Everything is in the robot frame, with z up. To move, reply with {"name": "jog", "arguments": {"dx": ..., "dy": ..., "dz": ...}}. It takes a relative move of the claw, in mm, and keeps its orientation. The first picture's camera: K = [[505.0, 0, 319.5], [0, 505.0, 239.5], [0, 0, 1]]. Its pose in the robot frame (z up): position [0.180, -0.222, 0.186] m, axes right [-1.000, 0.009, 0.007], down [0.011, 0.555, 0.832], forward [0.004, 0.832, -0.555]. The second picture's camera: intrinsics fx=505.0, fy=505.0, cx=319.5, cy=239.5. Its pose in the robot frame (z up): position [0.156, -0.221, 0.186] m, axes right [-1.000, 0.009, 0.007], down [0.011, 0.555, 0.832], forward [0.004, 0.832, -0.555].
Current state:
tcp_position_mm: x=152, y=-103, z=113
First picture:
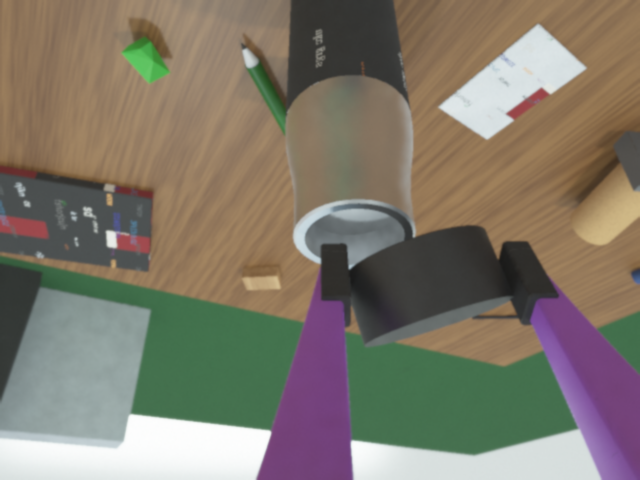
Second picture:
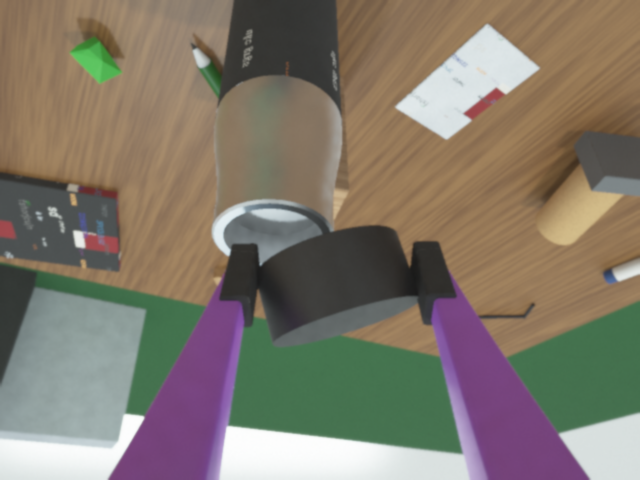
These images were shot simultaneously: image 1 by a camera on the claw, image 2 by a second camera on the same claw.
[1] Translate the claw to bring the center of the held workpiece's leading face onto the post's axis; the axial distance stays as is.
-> {"name": "jog", "arguments": {"dx": 16, "dy": 6, "dz": 0}}
